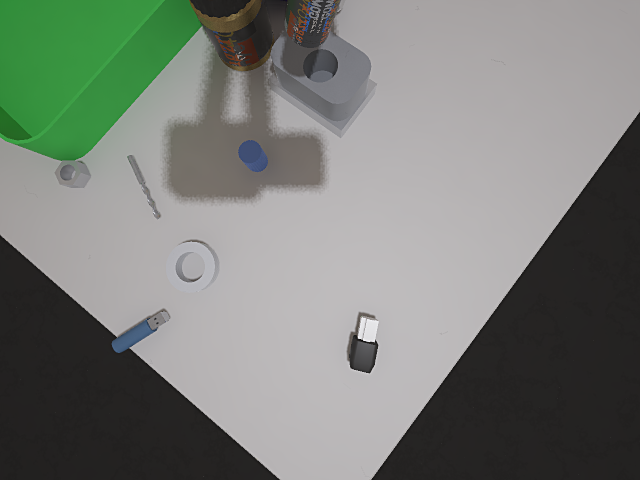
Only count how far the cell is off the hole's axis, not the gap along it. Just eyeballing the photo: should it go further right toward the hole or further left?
It should go further right.

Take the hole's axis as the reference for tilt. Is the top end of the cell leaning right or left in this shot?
Right.

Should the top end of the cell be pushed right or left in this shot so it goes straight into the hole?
Left.

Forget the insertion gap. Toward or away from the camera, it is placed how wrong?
Too much toward the camera
